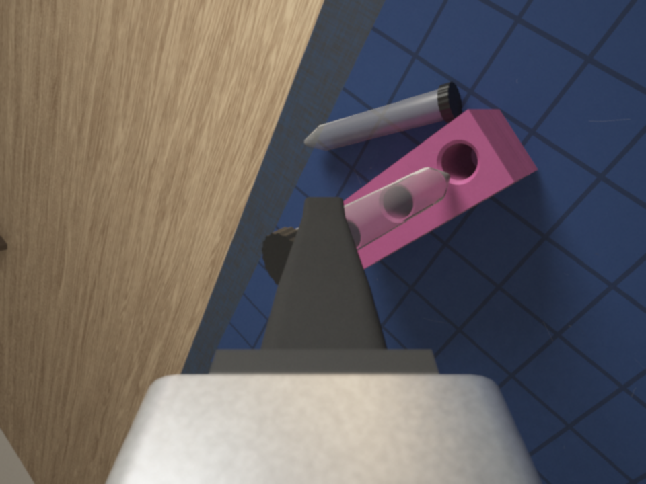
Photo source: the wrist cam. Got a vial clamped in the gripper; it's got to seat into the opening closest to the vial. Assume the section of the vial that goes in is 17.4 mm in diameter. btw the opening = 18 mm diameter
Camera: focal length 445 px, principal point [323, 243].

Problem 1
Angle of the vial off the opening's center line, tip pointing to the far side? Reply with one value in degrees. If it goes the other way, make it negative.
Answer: -10
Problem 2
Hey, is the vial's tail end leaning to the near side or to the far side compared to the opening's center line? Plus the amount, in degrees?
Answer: 10° to the far side
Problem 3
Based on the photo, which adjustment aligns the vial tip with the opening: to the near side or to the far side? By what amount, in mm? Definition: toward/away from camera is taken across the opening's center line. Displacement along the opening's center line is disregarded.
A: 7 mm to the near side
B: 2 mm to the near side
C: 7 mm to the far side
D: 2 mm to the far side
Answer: A
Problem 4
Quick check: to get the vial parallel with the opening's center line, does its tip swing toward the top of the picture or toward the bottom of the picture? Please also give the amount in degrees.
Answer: 6° down
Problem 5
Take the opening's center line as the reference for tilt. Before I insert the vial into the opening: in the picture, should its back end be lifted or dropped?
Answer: Lifted
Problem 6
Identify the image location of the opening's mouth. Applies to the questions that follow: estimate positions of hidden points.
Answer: [457, 162]
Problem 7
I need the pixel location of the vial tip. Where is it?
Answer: [446, 177]
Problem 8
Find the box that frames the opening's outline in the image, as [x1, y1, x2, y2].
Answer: [440, 143, 476, 180]
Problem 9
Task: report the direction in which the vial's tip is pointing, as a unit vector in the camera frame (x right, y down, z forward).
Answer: [0.66, -0.36, 0.66]
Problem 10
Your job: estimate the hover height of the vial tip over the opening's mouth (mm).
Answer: 2
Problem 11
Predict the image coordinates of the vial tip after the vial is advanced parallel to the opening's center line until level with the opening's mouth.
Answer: [447, 176]
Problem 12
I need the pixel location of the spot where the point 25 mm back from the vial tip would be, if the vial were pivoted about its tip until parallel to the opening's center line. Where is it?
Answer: [425, 183]
